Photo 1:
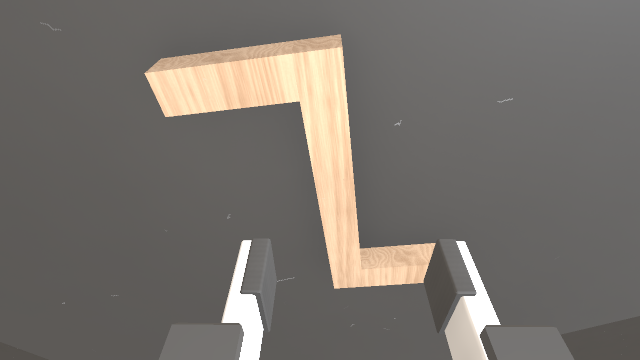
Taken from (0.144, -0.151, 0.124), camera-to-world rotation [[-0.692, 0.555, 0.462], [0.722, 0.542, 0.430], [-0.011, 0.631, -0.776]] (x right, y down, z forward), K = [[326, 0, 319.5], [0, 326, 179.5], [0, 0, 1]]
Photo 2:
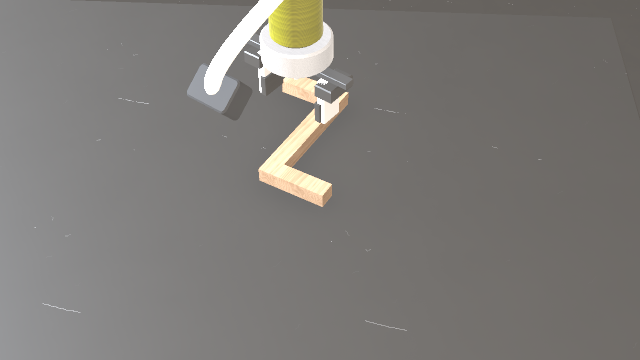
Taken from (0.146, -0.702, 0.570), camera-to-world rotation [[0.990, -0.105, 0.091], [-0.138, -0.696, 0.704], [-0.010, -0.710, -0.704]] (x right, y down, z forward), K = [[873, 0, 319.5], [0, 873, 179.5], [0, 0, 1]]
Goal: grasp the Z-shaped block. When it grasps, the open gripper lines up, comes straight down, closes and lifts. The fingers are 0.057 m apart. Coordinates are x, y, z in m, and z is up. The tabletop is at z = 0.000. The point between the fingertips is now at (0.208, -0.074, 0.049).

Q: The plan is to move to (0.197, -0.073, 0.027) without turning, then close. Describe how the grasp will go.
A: The fingers miss it, and close on air.

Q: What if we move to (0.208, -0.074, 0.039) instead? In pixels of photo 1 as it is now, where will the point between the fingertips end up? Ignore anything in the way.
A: (349, 238)

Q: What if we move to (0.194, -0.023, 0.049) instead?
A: (460, 299)

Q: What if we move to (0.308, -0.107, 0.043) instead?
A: (151, 311)

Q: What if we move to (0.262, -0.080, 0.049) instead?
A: (252, 309)
